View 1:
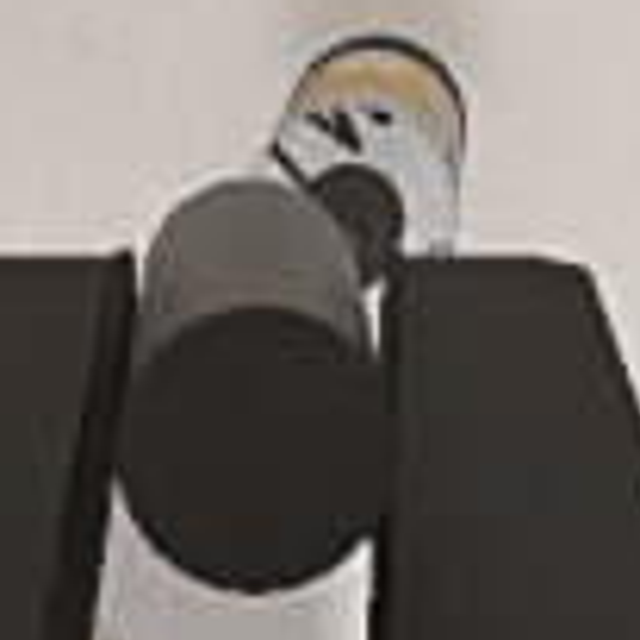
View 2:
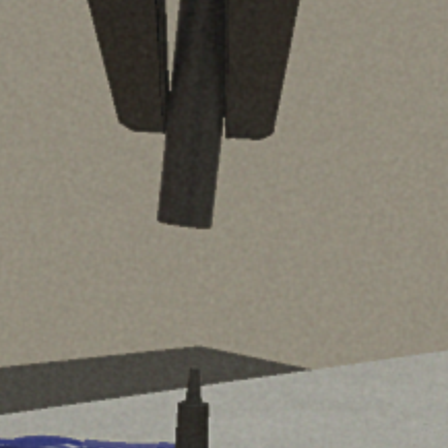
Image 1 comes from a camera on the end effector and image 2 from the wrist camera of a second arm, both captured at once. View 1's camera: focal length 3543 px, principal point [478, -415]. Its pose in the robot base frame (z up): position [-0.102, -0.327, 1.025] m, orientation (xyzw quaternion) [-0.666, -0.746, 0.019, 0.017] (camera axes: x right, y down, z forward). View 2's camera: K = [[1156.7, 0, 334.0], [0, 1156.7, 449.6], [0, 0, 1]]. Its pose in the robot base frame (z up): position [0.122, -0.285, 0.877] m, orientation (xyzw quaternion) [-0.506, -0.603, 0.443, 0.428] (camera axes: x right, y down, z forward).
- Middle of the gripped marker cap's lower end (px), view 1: [248, 286]
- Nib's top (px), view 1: [339, 259]
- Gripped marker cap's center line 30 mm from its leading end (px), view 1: [255, 404]
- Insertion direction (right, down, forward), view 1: [0.00, 0.05, 1.00]
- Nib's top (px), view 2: [194, 367]
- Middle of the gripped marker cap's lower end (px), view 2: [184, 225]
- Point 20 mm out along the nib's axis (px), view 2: [199, 253]
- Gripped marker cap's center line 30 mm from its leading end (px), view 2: [203, 45]
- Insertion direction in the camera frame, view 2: [-0.07, 0.97, 0.24]
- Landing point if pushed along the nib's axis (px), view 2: [179, 364]
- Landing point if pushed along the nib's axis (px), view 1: [279, 217]

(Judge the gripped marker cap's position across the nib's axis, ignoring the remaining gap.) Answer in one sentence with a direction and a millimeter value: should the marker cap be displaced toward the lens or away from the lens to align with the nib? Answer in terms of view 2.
It should be displaced 2.5 mm toward the lens.

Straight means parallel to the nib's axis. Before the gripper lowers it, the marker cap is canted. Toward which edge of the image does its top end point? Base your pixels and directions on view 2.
Right

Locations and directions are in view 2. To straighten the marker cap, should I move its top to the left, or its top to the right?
Top to the left

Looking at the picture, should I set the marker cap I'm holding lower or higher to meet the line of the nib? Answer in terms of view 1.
lower

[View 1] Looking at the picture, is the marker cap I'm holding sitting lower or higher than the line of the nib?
higher

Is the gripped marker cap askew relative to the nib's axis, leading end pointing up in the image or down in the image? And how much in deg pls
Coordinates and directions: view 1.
0 degrees
